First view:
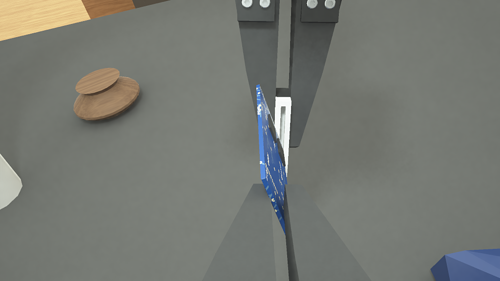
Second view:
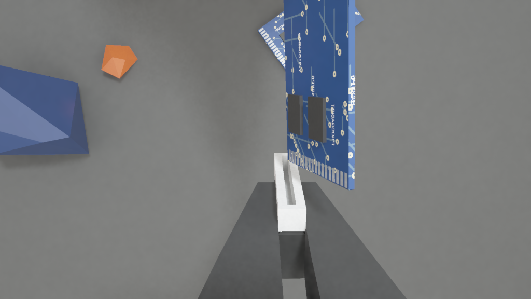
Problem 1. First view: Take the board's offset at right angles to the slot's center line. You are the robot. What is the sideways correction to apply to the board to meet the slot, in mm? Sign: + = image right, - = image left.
+4.8 mm
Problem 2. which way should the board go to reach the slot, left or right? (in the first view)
right
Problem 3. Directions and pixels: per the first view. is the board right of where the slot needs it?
no
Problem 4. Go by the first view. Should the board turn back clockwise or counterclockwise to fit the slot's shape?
clockwise
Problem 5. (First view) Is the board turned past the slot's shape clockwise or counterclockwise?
counterclockwise
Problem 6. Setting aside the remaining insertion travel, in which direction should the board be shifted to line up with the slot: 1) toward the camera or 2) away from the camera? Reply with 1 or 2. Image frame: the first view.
2
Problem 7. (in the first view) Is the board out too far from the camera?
No
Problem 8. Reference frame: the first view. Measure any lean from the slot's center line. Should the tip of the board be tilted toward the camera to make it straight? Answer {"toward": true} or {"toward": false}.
{"toward": false}
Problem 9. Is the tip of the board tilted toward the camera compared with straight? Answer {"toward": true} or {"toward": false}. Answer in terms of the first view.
{"toward": true}
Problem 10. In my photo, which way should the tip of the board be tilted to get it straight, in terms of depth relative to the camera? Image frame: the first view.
Away from the camera
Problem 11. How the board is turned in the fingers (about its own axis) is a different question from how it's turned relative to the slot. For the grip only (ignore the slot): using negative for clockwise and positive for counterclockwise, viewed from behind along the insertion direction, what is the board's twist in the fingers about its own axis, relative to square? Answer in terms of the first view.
20°
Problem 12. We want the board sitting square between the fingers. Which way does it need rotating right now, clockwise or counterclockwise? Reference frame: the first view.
It needs rotating clockwise, by 20°.
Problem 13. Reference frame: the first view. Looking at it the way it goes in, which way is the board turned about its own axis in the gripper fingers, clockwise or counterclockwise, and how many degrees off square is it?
20° counterclockwise
